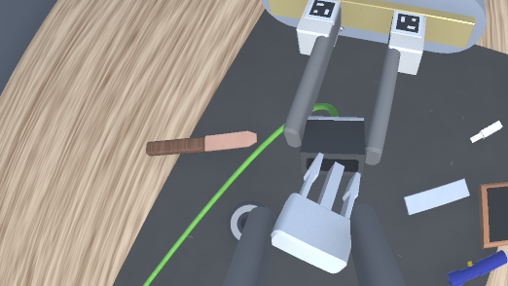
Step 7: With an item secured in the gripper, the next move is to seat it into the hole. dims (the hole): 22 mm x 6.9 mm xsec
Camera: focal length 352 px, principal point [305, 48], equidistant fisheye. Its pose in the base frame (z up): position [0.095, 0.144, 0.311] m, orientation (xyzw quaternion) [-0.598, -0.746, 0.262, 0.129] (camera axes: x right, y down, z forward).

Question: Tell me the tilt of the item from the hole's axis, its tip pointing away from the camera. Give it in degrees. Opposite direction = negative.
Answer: 0.1
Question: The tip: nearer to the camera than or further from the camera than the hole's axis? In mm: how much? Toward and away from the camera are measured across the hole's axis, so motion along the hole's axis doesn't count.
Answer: Nearer, 4 mm
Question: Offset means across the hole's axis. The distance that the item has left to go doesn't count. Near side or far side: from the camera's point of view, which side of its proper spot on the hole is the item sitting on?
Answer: Near side
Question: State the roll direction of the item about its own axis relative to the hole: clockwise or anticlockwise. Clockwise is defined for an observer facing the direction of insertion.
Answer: Clockwise
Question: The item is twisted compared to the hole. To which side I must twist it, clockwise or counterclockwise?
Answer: Counterclockwise
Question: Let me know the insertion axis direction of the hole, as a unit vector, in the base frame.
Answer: [-0.80, -0.16, -0.59]
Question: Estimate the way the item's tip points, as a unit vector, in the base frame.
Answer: [-0.81, 0.00, -0.59]
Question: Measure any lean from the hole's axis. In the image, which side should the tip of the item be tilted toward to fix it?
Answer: Left
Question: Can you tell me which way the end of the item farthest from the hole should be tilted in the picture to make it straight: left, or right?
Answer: Right
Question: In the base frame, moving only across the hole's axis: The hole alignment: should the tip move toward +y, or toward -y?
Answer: -y
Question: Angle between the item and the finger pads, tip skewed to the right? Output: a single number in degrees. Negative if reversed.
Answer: 16.3
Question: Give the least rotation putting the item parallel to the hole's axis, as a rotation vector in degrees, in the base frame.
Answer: [-6, 0, 8]
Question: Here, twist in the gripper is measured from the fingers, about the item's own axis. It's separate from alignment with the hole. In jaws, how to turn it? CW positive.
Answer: -26.2°
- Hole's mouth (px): [332, 165]
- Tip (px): [337, 167]
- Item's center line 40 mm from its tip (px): [309, 245]
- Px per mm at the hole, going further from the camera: 1.8
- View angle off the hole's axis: 40.2°
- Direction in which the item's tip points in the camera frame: [0.28, -0.35, 0.90]
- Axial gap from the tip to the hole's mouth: 7 mm
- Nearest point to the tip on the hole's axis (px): [331, 175]
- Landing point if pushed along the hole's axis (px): [337, 157]
